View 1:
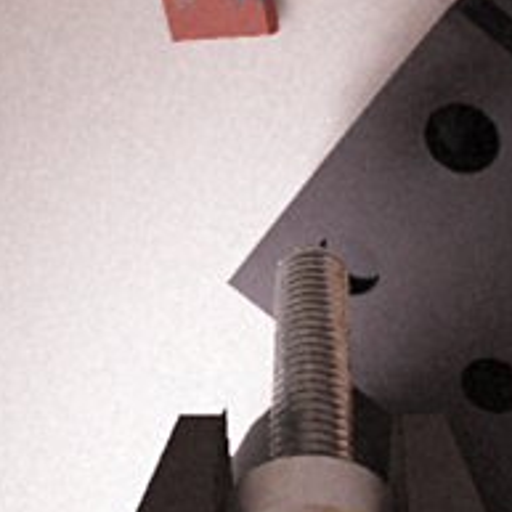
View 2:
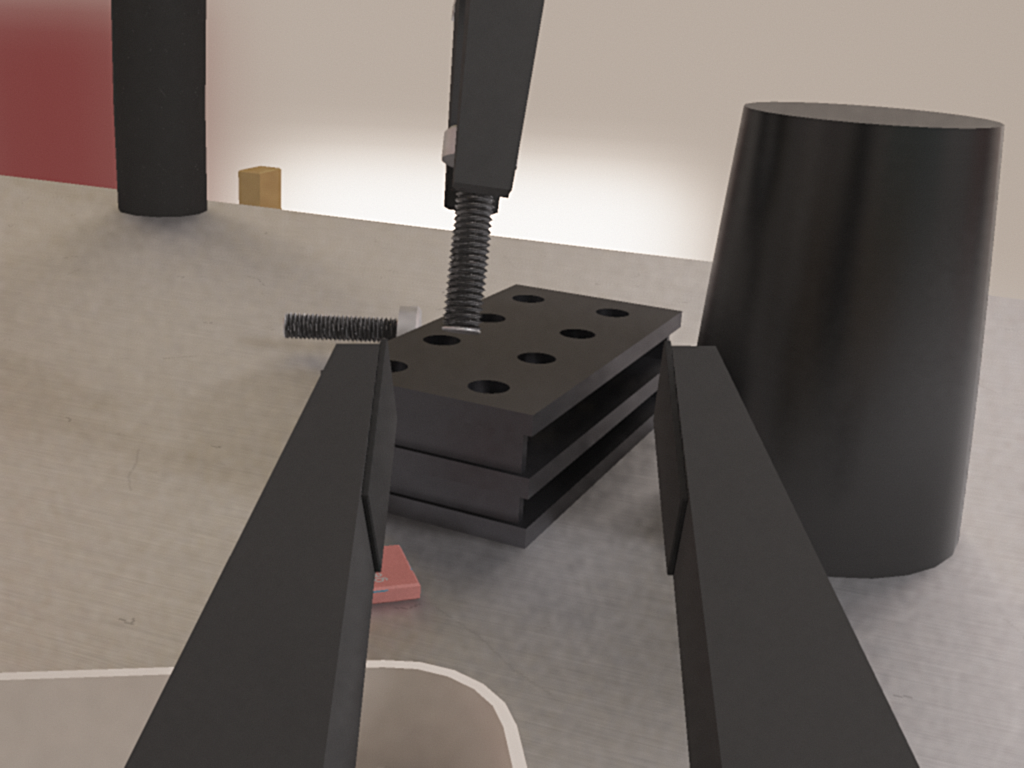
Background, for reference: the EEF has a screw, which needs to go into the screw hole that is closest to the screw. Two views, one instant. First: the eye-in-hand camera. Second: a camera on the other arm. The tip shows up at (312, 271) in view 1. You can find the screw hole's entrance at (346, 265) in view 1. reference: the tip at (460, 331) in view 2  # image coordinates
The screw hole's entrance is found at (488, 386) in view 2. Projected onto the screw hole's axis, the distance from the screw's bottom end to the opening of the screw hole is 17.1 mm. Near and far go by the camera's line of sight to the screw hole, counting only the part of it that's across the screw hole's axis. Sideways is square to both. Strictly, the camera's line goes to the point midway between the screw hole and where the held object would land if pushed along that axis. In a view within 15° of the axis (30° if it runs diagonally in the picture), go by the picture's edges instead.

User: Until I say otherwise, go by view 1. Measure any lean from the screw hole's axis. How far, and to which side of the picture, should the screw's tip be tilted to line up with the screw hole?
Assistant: 21° to the right
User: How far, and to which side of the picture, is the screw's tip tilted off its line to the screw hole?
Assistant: 21° to the left
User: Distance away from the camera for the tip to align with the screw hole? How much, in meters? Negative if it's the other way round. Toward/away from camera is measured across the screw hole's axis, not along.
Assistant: 0.008
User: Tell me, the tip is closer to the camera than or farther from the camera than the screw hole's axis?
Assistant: Closer
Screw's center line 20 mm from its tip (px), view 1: (311, 354)
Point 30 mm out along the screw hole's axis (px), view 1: (283, 359)
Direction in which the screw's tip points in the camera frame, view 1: [0.01, -0.75, 0.66]
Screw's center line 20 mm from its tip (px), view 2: (468, 265)
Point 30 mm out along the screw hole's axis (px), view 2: (493, 289)
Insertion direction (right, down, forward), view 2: [-0.05, 0.95, 0.32]
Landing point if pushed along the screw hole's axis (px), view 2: (458, 386)
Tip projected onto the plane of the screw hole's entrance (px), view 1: (346, 222)
